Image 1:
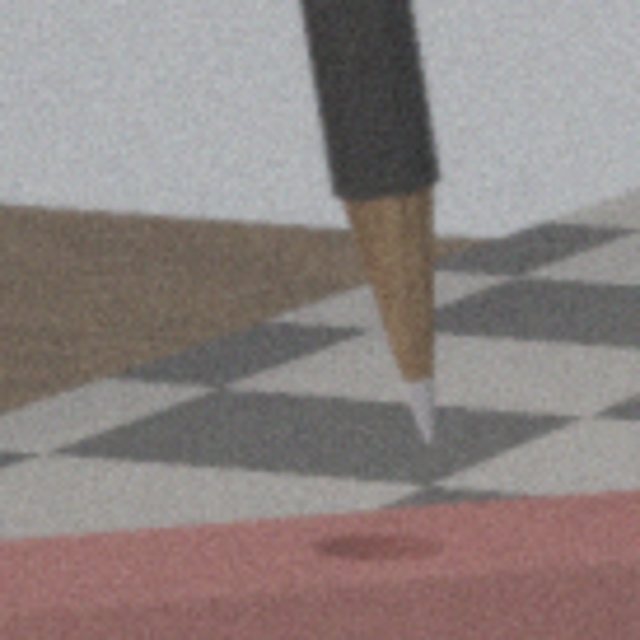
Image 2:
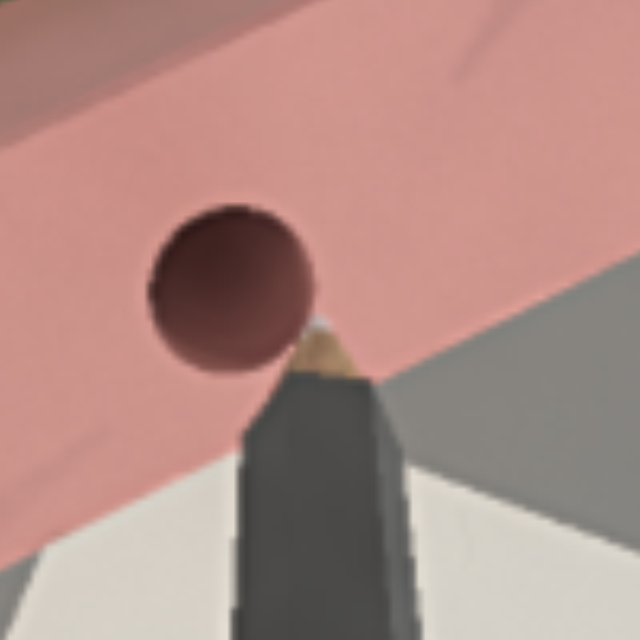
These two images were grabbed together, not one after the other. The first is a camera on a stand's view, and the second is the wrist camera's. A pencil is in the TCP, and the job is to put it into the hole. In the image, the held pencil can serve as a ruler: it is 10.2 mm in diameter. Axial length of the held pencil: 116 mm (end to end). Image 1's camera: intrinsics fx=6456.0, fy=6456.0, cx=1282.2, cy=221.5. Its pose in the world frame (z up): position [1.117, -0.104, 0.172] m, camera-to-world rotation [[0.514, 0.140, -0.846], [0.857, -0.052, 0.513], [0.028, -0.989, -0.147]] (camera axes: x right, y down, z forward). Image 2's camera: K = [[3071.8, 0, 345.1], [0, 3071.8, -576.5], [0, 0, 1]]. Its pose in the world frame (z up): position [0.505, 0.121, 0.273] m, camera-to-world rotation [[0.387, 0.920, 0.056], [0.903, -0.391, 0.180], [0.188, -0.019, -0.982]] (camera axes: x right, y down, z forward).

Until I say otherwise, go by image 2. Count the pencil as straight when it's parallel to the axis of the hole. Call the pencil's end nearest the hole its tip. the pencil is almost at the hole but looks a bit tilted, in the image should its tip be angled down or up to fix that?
its tip should be angled down.

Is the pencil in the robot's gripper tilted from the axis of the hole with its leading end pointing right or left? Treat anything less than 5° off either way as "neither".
Right

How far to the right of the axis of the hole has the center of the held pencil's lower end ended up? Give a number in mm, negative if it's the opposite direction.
4.5

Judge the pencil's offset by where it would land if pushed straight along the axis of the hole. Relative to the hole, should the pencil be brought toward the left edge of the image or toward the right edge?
It should be brought toward the left edge.
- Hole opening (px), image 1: [380, 547]
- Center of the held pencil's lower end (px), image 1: [429, 440]
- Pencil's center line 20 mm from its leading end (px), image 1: [394, 231]
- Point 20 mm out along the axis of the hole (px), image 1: [381, 334]
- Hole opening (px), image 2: [232, 290]
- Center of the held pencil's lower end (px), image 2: [317, 322]
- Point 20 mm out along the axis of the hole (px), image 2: [278, 368]
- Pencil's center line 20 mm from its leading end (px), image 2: [321, 422]
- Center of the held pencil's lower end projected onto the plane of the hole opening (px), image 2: [293, 285]
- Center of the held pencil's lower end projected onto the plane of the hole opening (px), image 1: [428, 546]

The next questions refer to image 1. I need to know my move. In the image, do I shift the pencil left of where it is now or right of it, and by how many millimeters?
Left of it, 4.5 mm

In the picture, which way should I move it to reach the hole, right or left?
left
